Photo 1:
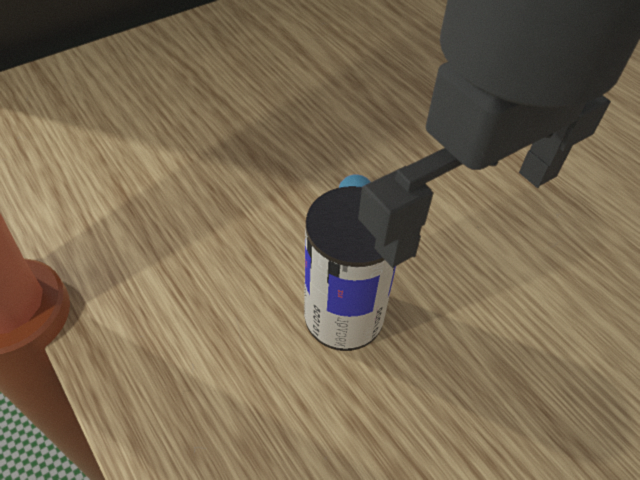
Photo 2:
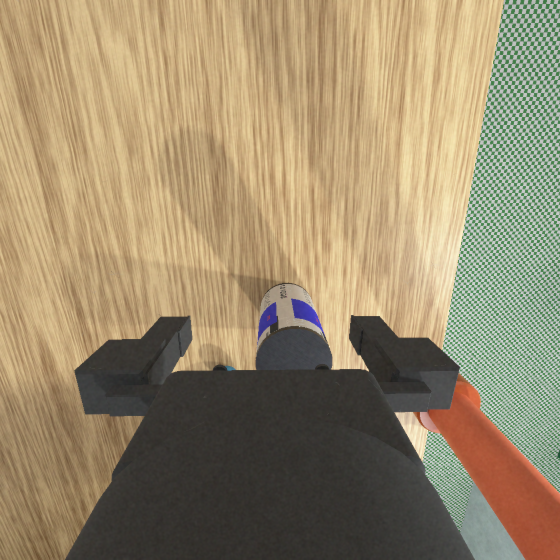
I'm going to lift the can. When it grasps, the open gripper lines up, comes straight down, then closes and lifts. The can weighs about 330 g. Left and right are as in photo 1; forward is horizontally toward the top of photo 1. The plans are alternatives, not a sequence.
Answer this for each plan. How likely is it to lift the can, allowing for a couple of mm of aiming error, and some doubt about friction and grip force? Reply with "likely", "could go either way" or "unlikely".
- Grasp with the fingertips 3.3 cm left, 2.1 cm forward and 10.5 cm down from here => unlikely
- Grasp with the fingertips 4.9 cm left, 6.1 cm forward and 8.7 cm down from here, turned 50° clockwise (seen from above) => likely
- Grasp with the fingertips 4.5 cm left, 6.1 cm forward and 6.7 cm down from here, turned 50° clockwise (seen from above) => could go either way
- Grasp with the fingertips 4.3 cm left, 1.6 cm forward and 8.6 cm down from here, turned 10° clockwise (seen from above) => unlikely
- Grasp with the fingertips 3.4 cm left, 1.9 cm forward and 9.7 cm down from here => unlikely
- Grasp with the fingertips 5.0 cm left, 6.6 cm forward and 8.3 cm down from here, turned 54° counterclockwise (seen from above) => unlikely
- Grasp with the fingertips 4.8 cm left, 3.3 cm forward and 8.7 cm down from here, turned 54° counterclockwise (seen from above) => unlikely
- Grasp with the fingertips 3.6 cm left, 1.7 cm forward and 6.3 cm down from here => unlikely
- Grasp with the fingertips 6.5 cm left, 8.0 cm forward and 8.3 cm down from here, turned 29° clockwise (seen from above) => unlikely
